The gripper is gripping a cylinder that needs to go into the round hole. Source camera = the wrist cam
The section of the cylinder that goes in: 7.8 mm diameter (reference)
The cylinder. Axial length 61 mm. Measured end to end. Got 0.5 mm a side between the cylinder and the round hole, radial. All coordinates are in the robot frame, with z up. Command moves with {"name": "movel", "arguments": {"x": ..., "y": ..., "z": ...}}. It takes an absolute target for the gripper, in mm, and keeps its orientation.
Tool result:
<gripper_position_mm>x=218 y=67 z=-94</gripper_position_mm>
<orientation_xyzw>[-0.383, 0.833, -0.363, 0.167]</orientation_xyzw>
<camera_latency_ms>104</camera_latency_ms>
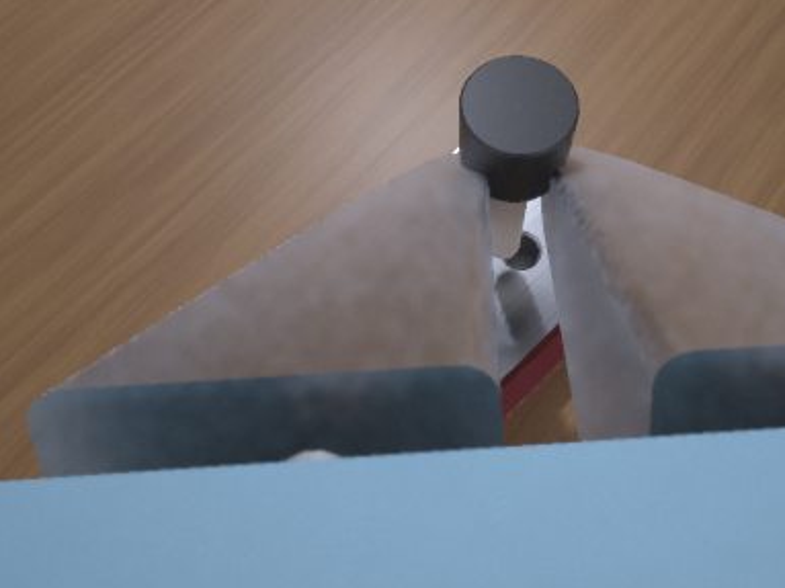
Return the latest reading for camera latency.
104 ms

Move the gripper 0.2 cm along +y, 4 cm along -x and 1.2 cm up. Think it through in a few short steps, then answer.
Now at x=218 y=67 z=-94
Move by x=-40 y=2 z=12
x: 218 - 40 = 178
y: 67 + 2 = 69
z: -94 + 12 = -82
Final answer: {"name": "movel", "arguments": {"x": 178, "y": 69, "z": -82}}
